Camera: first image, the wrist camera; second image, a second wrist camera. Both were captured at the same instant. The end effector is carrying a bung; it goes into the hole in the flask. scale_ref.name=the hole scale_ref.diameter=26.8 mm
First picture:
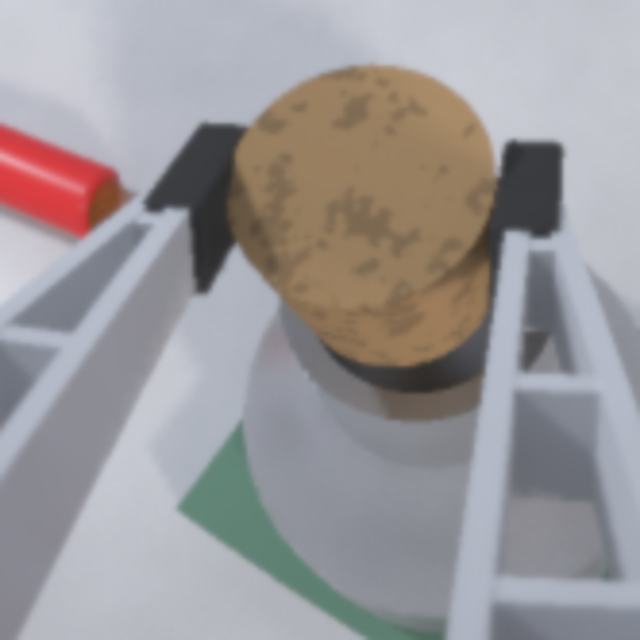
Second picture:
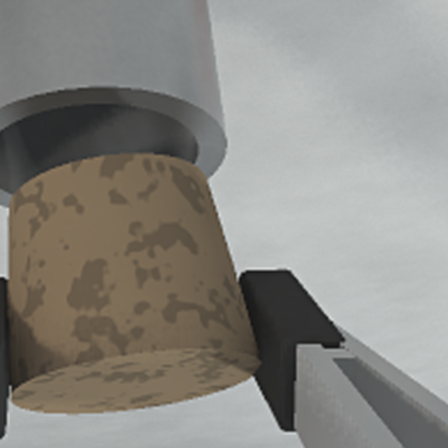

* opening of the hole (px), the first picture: (417, 287)
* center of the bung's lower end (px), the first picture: (397, 269)
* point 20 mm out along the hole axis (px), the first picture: (400, 218)
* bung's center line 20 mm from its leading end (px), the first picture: (363, 191)
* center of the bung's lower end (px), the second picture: (108, 199)
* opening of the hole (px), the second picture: (89, 160)
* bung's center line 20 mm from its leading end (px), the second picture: (132, 363)
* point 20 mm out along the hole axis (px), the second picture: (99, 317)
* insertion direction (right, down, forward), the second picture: [-0.04, -0.89, 0.45]
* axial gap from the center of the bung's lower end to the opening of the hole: 5 mm
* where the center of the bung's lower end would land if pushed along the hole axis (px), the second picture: (105, 160)
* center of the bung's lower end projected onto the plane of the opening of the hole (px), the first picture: (401, 286)
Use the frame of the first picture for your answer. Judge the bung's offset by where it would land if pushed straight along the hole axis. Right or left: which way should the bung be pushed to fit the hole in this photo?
It should be pushed to the right.
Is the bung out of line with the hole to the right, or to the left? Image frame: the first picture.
left
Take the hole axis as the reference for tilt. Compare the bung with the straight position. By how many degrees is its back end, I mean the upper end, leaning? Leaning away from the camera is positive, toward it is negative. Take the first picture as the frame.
+2.8°
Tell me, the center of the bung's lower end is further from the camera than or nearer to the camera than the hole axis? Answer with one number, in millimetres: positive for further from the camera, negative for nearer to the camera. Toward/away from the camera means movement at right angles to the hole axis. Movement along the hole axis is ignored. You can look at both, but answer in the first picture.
1
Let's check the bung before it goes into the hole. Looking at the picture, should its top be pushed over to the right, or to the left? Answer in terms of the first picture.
Right
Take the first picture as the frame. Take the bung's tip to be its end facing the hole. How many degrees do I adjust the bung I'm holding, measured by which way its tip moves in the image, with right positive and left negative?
-3.5°
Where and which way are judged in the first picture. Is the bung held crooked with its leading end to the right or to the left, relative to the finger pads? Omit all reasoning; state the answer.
right
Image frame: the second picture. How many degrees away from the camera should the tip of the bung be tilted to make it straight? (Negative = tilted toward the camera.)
1.7°
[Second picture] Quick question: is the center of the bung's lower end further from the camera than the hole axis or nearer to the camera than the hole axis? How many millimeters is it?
0 mm
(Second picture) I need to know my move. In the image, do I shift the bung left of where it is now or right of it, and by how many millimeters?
Left of it, 2 mm
